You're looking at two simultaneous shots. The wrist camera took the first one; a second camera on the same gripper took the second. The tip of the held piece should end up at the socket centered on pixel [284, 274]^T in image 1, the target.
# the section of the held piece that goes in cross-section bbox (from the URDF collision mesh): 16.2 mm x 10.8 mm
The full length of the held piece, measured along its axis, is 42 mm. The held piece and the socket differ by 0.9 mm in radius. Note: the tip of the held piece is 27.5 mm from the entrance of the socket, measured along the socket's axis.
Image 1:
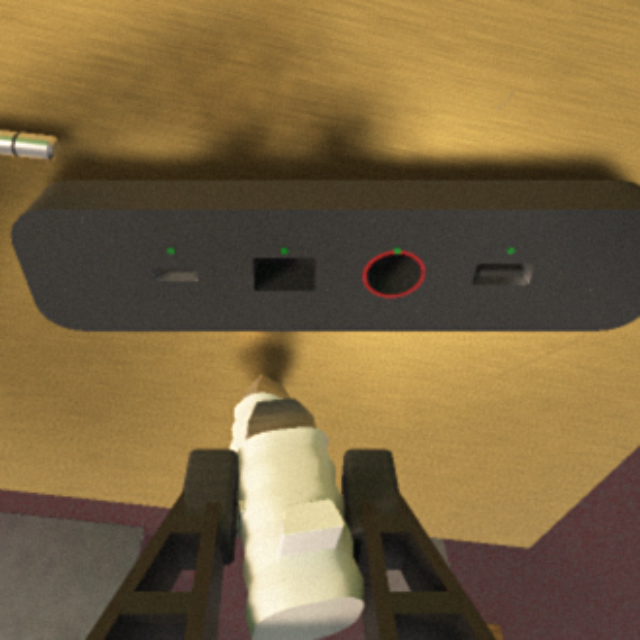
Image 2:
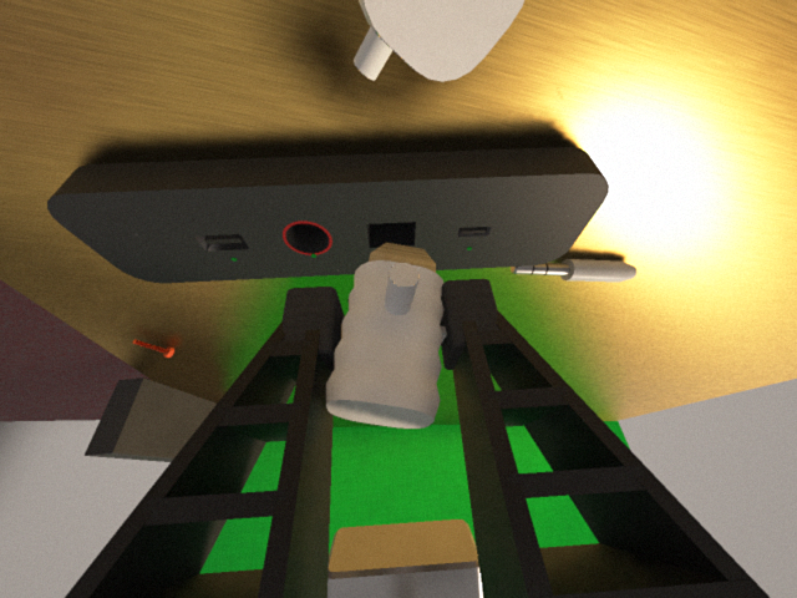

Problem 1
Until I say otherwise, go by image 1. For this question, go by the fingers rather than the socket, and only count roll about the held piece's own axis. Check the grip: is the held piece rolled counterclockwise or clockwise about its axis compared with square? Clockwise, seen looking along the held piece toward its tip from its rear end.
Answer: clockwise

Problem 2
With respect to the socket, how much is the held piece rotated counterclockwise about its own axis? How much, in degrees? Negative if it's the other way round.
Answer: -7

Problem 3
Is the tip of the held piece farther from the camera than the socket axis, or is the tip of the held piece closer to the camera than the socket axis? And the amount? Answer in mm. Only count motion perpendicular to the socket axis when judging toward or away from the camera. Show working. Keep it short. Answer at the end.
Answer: Image 1: tip at (274, 407), socket at (284, 274)
Image 2: tip at (403, 254), socket at (391, 235)
Let g be the gap along the axis, d the offset away from image 1's camera, and s the offset to the right in image 1
s ≈ -1.8 mm
In image 1 it looks 33.6 mm out along the axis: 0.67 g + 0.74 d + 0.01 s = 33.6
In image 2 it looks 5.1 mm out along the axis: 0.71 g - 0.7 d - 0.04 s = 5.1
Solving: g = 27.4 mm, d = 20.6 mm
Answer: 20.6 mm farther

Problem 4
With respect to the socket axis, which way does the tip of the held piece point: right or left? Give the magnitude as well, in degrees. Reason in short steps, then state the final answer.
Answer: Tip at (274, 407)
30 mm back along its center line: (296, 545)
If it were straight, that would be at (270, 547)
The difference has a component of 26.2 px right
At about 4.93 px/mm, that's 26.2 / 4.93 = 5.3 mm
Its rear end leans asin(5.3 / 30) = 10° that way, so its tip points left
Answer: 10° left

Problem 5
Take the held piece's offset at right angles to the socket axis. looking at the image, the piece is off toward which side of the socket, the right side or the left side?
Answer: the left side

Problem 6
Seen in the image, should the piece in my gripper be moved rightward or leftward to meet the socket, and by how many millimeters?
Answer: Rightward, 1.8 mm
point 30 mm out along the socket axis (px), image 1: (283, 364)
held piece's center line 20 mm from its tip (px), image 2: (393, 318)
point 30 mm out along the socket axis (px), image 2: (395, 302)
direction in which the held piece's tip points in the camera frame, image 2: [0.12, -0.83, 0.55]
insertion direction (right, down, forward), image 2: [-0.06, -0.84, 0.54]
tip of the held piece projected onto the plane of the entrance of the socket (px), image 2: (397, 189)
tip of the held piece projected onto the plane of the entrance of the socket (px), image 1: (277, 324)
